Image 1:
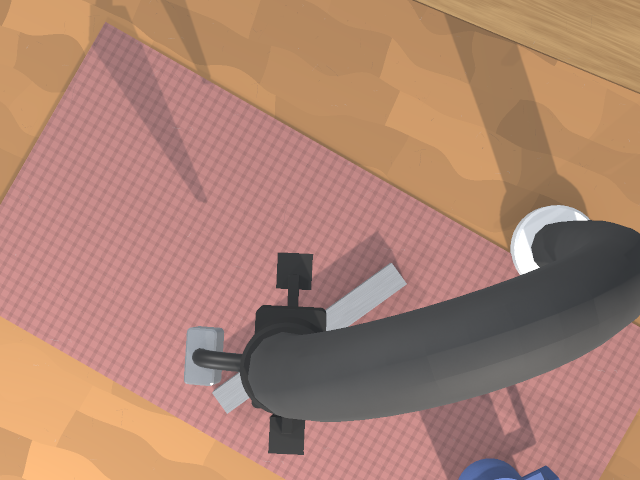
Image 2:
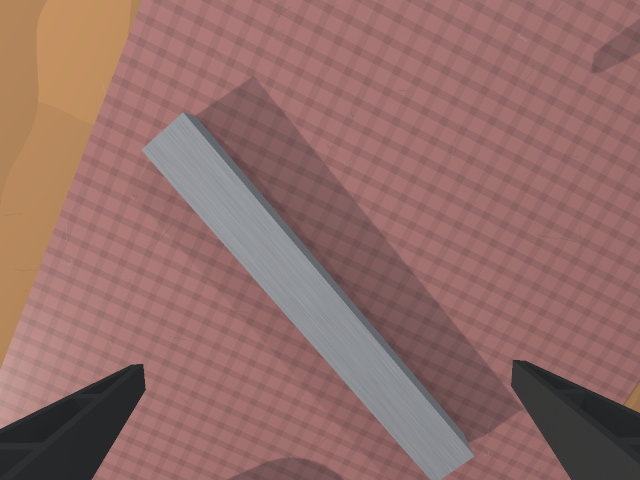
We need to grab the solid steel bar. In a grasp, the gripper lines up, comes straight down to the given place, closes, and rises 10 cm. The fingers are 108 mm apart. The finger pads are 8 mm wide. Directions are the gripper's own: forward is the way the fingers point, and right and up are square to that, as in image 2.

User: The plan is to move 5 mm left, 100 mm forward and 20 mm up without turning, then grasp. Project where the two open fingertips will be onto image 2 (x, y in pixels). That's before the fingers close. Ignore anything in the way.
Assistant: (209, 244) and (424, 241)

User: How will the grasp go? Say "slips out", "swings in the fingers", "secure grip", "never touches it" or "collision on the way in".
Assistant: swings in the fingers
